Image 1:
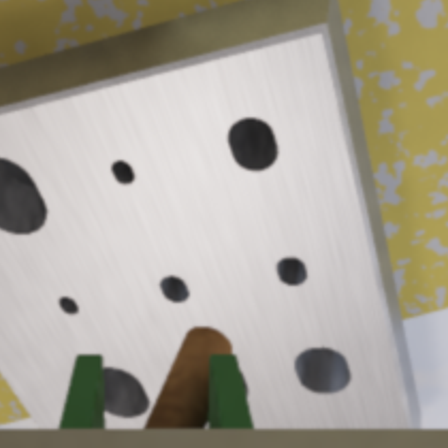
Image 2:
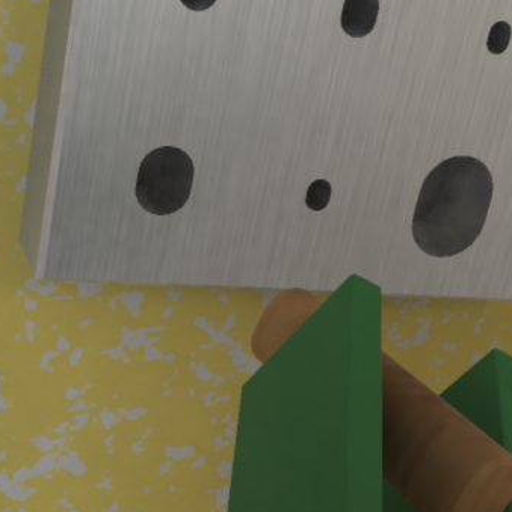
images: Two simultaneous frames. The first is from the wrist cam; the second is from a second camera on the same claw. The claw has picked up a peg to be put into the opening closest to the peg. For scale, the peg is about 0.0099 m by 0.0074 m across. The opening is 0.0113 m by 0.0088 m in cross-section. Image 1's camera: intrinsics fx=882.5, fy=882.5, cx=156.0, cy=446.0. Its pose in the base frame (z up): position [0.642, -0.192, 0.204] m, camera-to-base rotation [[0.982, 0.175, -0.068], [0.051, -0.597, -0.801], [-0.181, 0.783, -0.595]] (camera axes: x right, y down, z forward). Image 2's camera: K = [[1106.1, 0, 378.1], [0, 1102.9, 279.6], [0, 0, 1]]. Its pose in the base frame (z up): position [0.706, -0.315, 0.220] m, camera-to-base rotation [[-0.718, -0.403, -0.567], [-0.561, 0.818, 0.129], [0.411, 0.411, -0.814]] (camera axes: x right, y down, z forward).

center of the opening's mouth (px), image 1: (252, 145)
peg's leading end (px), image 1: (209, 346)
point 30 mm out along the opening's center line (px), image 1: (231, 252)
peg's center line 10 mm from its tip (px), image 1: (188, 397)
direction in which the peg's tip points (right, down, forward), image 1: [0.34, -0.78, 0.52]
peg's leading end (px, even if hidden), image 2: (281, 323)
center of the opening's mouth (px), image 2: (164, 181)
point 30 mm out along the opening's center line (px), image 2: (222, 257)
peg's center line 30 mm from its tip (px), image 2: (435, 458)
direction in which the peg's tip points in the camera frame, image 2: [-0.56, -0.41, 0.72]
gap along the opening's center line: 5.08 cm
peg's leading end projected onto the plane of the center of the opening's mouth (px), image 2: (169, 178)
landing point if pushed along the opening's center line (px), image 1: (250, 148)
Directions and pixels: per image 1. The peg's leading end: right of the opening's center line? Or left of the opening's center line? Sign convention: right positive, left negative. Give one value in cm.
-0.04
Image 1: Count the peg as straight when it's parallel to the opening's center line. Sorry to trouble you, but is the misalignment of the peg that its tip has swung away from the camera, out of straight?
No
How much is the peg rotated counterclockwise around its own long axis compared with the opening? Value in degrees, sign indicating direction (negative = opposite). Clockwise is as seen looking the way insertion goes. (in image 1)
-20
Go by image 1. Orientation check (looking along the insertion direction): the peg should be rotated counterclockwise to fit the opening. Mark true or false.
True
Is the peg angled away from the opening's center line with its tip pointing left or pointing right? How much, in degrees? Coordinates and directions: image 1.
right, 9°
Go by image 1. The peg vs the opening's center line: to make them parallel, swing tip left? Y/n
yes
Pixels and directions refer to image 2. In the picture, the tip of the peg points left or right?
left
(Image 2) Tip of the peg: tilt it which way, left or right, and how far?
10° to the right
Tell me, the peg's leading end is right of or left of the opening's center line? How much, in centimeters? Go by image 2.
right, 0.08 cm
